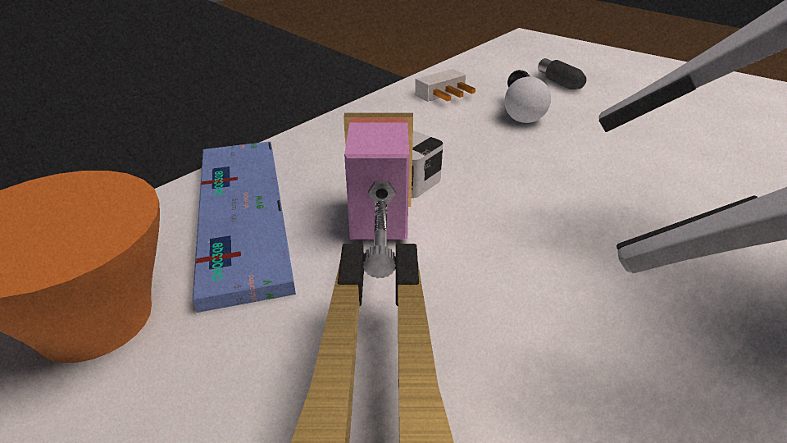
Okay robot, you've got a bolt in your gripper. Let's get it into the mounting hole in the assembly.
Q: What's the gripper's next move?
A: It's lined up and straight, so guide it straight in.
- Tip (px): [381, 204]
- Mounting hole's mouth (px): [381, 193]
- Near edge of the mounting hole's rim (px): [382, 188]
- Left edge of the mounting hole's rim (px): [375, 193]
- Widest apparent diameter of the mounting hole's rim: 12 px
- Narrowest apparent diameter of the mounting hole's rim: 10 px
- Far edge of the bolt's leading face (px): [381, 209]
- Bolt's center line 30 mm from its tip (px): [379, 249]
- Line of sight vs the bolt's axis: 34°
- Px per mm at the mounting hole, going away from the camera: 1.9
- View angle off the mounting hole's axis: 33°
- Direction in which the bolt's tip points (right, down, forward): [0.00, -0.59, 0.81]
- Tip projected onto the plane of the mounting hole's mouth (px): [381, 193]
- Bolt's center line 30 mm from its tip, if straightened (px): [379, 249]
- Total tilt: 0°
